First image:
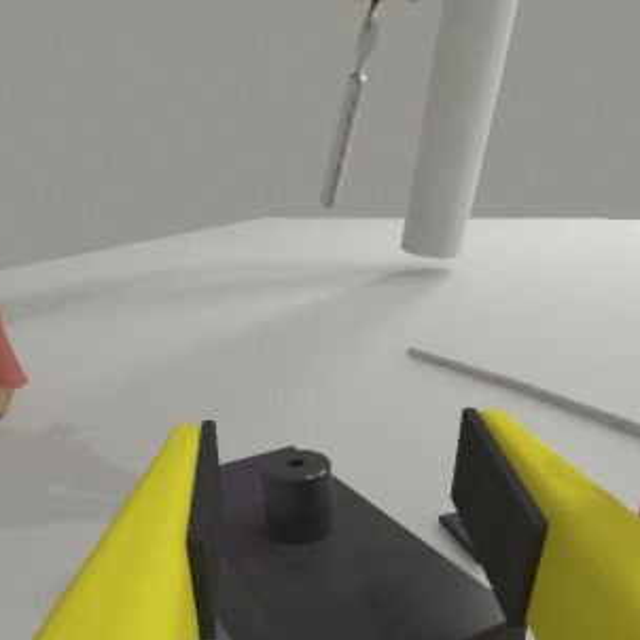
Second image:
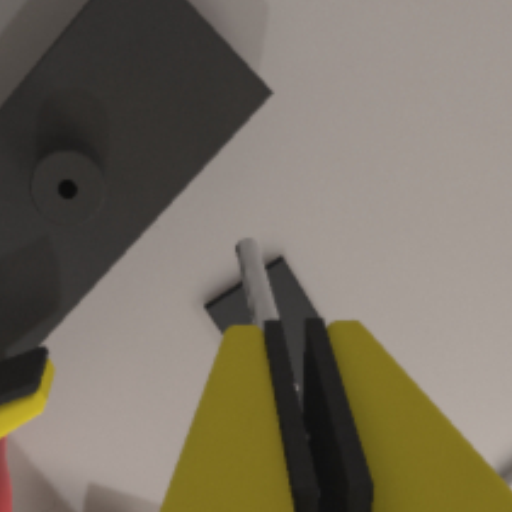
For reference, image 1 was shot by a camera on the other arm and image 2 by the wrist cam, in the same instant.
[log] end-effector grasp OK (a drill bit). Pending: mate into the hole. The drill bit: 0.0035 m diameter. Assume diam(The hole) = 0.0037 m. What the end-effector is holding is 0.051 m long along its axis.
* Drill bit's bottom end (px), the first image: [327, 207]
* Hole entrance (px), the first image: [295, 463]
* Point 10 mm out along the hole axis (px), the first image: [293, 416]
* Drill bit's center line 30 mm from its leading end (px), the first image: [369, 28]
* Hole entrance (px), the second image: [67, 189]
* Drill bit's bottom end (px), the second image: [246, 246]
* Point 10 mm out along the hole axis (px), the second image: [65, 200]
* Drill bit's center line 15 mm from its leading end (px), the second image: [261, 305]
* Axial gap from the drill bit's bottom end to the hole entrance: 44 mm
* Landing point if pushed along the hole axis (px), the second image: [215, 186]
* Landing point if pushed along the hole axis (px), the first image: [332, 412]
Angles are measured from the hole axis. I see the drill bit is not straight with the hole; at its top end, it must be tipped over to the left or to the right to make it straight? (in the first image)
It must be tipped to the left.
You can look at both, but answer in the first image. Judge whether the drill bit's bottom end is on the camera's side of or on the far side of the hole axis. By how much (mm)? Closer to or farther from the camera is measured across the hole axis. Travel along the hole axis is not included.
Far side, 27 mm
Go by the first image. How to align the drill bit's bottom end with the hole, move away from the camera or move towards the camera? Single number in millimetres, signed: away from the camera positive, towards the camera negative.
-27
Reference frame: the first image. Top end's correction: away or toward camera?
away
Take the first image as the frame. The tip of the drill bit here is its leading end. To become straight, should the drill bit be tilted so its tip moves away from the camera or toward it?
It should be tilted so its tip moves toward the camera.
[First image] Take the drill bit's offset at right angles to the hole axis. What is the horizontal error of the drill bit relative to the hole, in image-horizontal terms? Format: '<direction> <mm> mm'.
right 8 mm
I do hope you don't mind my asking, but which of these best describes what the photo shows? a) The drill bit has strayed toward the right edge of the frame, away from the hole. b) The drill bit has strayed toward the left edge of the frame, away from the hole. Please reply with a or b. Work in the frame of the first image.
a
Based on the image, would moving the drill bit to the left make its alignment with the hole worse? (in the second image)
No
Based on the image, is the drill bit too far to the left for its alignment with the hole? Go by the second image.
No
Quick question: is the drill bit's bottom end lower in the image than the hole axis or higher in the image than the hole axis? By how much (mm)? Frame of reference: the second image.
0 mm
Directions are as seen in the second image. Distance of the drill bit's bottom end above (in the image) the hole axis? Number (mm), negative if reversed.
0
